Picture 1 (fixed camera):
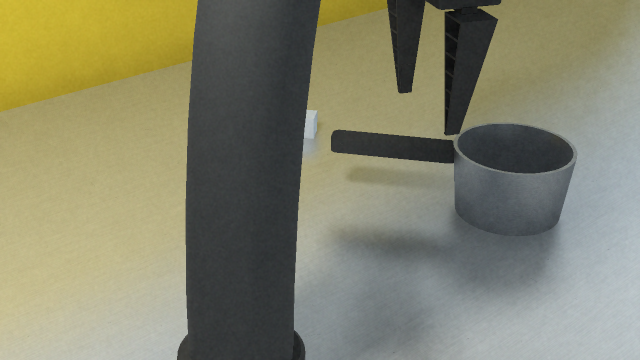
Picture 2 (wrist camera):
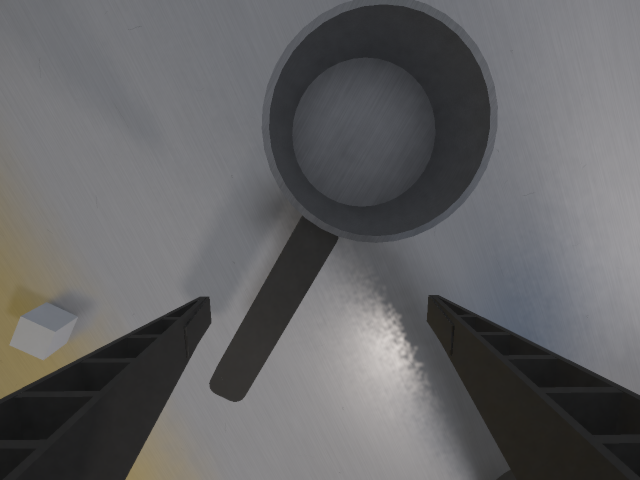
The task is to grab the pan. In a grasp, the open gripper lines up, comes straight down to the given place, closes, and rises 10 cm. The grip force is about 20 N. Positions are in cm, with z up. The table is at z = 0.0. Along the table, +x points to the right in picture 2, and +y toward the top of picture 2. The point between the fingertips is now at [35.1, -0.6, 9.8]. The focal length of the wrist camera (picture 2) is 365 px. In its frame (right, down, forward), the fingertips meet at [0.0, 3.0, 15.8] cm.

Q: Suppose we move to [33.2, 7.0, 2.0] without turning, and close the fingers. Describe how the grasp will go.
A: It's held firmly, and lifts cleanly.
